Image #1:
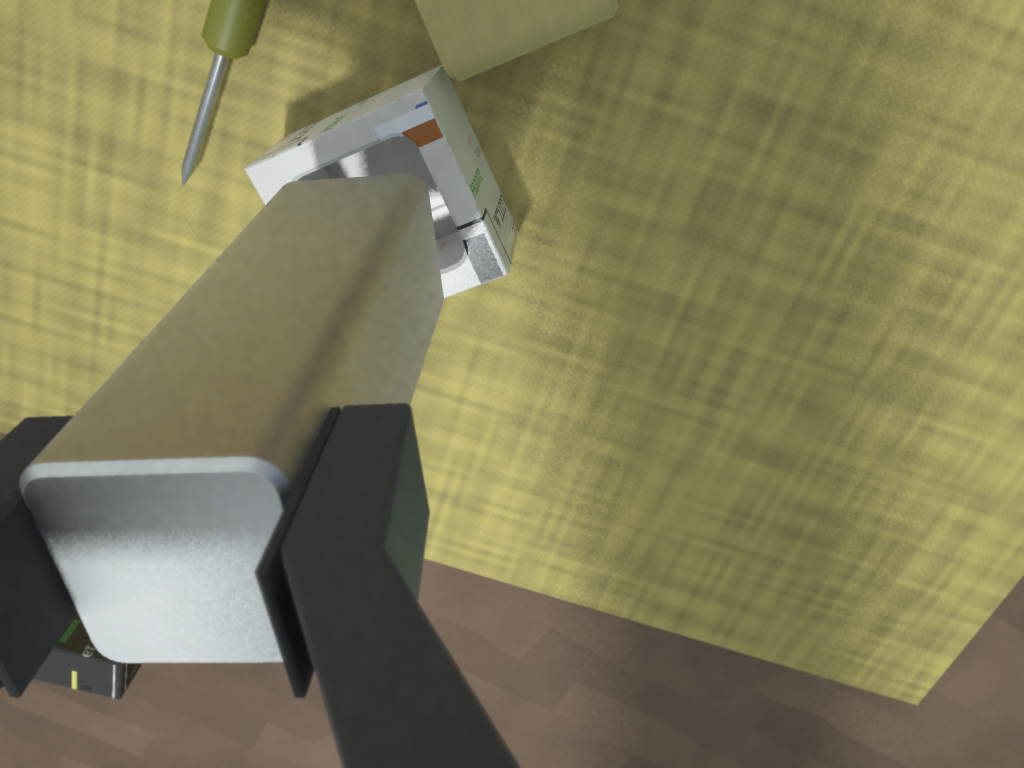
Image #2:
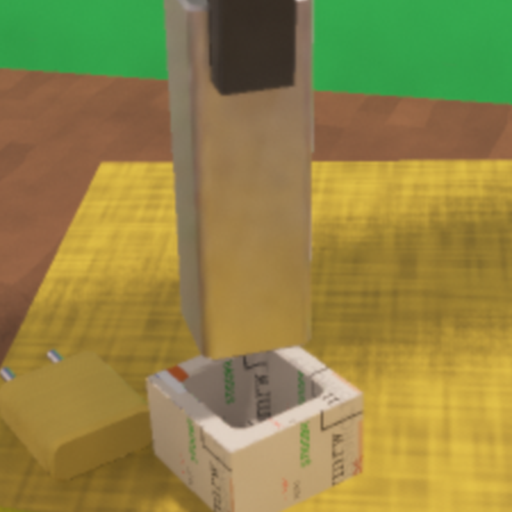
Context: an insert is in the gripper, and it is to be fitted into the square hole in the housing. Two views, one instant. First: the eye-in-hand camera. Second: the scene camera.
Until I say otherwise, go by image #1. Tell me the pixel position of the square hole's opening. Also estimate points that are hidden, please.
(378, 222)
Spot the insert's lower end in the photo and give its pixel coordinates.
(364, 248)
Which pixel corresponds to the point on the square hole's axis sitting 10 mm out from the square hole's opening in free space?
(369, 236)
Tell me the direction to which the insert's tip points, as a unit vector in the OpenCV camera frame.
[0.08, -0.52, 0.85]
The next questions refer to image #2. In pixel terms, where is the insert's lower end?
(244, 326)
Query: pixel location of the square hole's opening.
(252, 384)
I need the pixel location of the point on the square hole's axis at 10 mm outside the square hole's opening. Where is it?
(250, 358)
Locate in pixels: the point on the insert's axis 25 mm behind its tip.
(242, 254)
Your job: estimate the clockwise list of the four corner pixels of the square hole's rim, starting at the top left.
(176, 379), (265, 342), (329, 389), (237, 431)
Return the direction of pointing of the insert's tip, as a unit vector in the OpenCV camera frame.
[0.06, 0.83, 0.55]
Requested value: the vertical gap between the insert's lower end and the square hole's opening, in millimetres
21
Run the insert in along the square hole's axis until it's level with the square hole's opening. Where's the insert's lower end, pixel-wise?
(247, 382)
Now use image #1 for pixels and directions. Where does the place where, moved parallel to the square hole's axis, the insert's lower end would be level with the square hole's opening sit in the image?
(383, 218)
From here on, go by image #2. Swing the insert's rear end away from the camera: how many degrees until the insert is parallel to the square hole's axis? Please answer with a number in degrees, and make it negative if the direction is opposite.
-1
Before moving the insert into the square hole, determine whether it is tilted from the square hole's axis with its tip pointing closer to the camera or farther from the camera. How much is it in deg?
1 degree closer
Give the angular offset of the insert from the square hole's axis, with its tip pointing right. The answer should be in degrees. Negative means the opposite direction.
-2
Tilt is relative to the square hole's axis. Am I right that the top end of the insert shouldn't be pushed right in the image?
Yes
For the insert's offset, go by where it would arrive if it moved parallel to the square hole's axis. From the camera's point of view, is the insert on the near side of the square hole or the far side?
The far side.
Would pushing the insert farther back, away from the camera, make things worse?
Yes
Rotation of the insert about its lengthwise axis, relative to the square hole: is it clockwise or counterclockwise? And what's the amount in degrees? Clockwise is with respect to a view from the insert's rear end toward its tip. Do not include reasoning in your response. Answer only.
18 degrees clockwise
